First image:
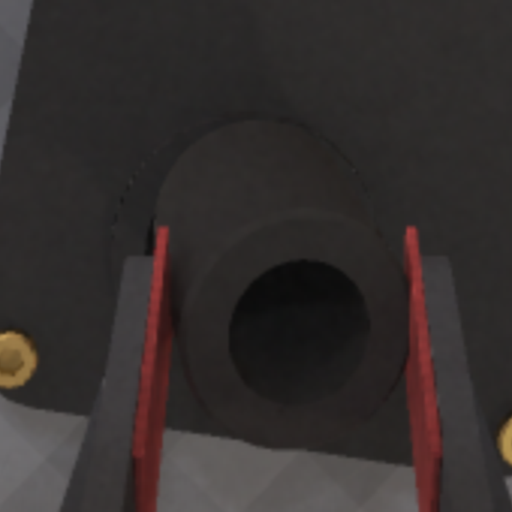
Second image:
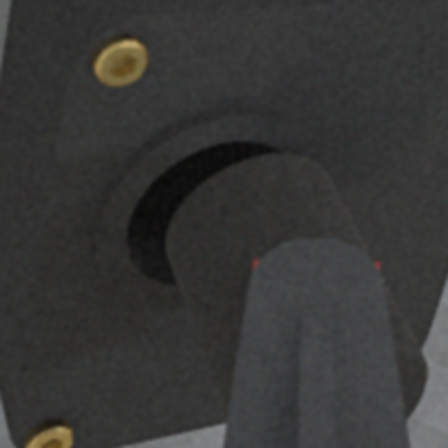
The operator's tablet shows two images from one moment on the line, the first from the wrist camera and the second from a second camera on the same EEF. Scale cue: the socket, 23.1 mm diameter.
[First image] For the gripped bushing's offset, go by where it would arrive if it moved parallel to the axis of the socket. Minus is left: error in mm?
1.4 mm
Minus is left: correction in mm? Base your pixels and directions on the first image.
-1.4 mm
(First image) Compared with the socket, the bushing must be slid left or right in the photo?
Left
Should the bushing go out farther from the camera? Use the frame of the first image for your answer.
Yes
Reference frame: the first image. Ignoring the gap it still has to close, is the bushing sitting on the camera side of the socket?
Yes
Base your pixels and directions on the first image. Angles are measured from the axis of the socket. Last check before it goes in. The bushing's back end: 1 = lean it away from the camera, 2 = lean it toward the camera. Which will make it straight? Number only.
2
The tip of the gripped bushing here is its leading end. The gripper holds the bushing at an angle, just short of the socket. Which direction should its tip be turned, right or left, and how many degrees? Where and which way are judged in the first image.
Right, 5 degrees
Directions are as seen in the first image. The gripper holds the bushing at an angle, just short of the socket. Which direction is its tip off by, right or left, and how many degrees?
Left, 5 degrees
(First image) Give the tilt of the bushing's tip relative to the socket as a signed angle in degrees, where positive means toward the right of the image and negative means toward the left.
-5°
